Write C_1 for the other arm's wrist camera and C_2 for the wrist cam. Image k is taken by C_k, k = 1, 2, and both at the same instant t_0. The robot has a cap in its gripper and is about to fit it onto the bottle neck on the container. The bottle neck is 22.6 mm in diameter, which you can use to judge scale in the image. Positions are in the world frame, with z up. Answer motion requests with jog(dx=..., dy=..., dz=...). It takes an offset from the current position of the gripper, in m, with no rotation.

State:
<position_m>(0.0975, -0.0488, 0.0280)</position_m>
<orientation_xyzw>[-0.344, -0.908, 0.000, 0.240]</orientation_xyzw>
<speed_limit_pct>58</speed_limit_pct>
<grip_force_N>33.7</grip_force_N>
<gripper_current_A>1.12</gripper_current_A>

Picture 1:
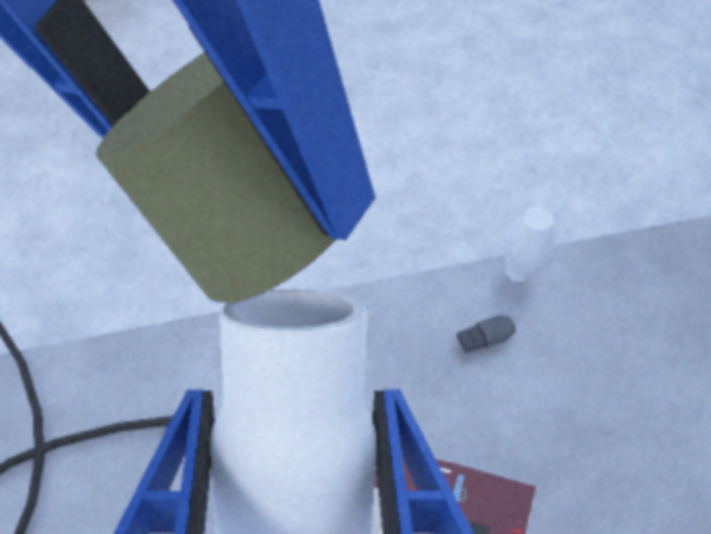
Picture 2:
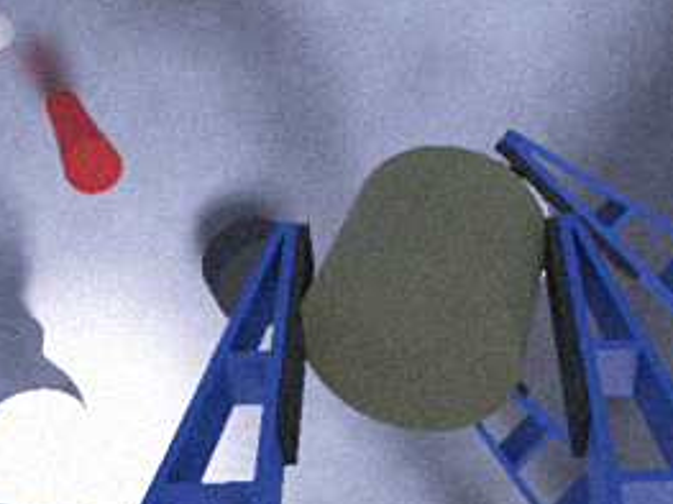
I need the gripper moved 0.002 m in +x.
jog(dx=0.0020, dy=0.0000, dz=0.0000)
